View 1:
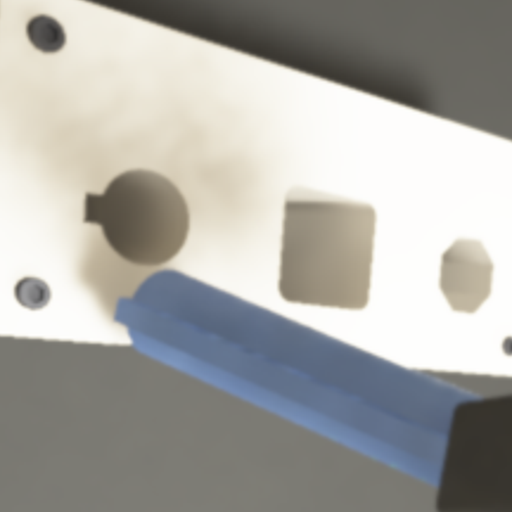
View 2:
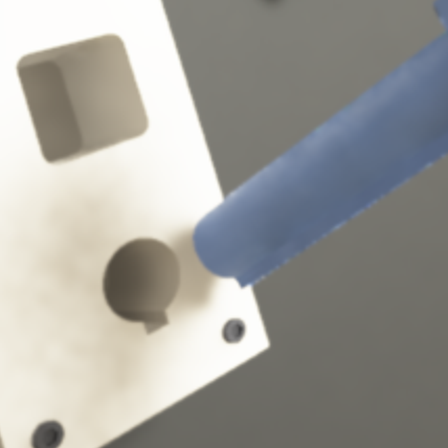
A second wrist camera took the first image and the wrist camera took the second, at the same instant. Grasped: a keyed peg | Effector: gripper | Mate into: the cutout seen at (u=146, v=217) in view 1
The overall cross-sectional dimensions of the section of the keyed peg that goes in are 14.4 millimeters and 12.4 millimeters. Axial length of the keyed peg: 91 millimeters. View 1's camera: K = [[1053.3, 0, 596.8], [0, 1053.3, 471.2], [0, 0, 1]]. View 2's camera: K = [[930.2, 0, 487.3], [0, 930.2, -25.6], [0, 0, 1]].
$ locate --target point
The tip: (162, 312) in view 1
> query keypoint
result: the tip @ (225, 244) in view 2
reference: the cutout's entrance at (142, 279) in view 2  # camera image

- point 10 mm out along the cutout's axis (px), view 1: (184, 218)
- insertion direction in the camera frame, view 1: [-0.78, -0.16, 0.61]
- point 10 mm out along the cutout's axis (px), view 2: (172, 277)
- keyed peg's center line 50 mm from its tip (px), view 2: (426, 98)
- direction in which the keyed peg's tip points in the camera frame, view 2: [-0.71, 0.55, 0.43]
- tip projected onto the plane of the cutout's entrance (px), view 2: (209, 245)
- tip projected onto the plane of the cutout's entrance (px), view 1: (142, 309)
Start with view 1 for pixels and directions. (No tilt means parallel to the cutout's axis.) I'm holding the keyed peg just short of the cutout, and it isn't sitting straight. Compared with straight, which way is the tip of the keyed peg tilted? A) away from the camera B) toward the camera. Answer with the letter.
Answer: B
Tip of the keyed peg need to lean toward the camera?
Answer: No
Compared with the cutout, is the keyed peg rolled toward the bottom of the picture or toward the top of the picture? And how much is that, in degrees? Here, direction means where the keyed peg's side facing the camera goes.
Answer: up, 1°
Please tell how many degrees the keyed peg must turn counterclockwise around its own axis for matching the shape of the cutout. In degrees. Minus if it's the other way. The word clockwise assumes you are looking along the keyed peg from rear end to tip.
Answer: 1
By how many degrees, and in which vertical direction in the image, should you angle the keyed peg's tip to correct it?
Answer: 15° down
